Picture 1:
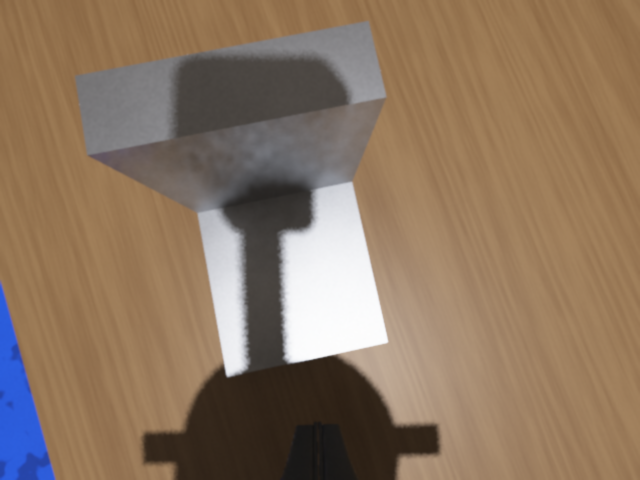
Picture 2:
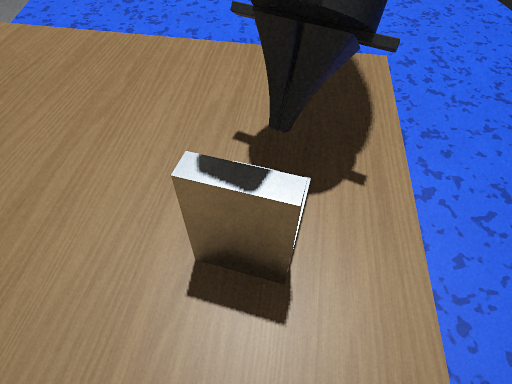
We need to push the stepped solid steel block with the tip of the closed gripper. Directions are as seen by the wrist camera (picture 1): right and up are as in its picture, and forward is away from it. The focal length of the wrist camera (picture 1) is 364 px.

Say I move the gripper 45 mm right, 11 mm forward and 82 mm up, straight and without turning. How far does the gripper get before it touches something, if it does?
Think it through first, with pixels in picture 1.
Path of the gripper's tip: (318, 436) to (471, 141)
Height above the table: 34 mm to 32 mm
Nothing is in the way.
Answer: All the way

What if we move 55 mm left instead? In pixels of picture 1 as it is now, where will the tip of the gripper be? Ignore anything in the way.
(114, 436)

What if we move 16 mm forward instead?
(318, 407)

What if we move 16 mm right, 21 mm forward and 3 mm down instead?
(366, 412)
